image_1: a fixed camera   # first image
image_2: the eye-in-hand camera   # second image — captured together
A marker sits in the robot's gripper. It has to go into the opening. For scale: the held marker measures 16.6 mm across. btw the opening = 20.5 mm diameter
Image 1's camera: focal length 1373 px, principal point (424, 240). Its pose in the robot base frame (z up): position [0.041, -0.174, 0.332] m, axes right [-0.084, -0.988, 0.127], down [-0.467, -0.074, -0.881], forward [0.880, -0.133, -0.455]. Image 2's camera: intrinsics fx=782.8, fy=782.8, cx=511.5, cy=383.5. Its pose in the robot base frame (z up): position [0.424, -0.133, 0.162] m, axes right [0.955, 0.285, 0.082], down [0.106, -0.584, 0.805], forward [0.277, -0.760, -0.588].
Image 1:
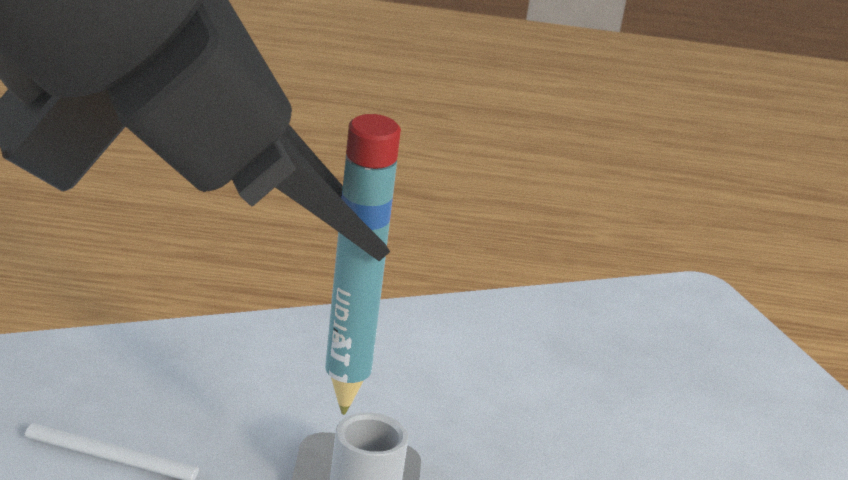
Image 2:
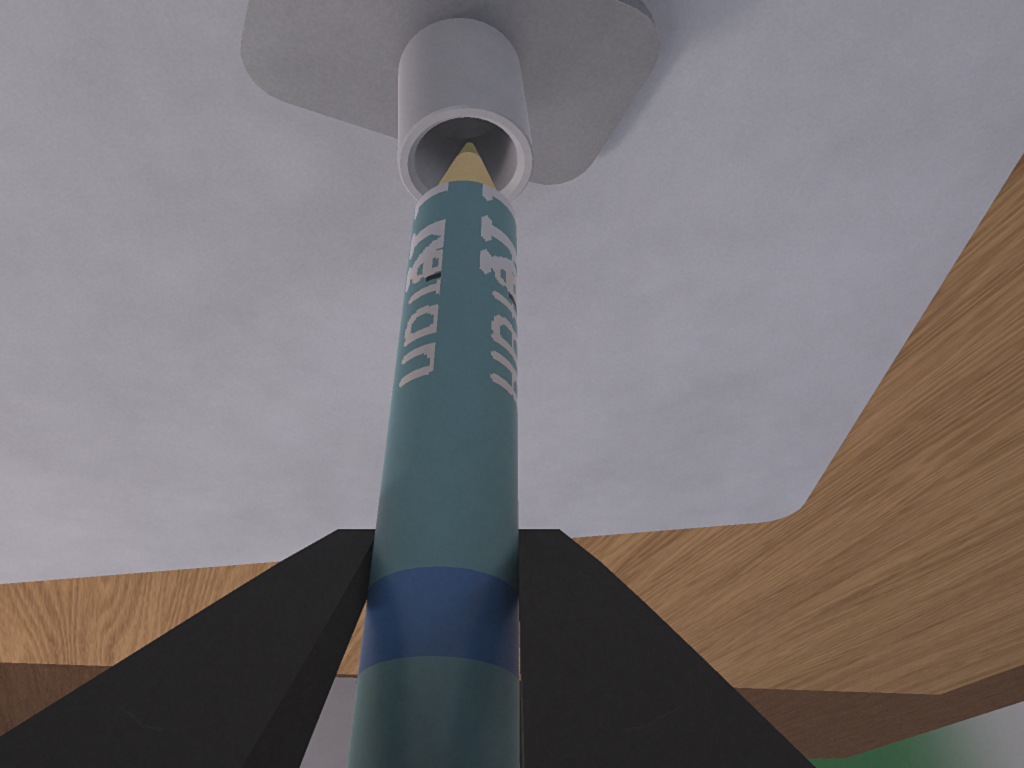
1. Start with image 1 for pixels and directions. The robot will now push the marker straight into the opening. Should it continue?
No. Tilt the marker's rear end 5 deg farther from the camera, pivoting on its leading end. Move the marker 11.3 mm right and 4.2 mm farther from the camera. Then guide it straight in.
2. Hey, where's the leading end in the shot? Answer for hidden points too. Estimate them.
(343, 413)
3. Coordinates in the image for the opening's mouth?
(372, 432)
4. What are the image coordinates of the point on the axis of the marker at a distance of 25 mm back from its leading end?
(349, 358)
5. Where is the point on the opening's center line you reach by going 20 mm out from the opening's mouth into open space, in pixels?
(378, 387)
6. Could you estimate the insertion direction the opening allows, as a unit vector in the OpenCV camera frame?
[-0.13, 0.88, 0.46]
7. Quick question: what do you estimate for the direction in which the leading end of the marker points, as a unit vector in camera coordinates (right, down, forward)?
[-0.12, 0.84, 0.54]
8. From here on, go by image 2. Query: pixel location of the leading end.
(469, 146)
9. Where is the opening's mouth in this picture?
(466, 166)
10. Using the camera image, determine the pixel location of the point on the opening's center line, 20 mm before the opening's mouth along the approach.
(471, 236)
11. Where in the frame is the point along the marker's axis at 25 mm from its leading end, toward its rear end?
(464, 240)
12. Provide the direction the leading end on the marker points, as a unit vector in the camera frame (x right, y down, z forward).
[0.00, -0.78, 0.62]
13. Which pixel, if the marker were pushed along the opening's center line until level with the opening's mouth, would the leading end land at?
(466, 112)
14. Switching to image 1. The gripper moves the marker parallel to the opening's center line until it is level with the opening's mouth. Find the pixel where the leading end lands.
(340, 435)
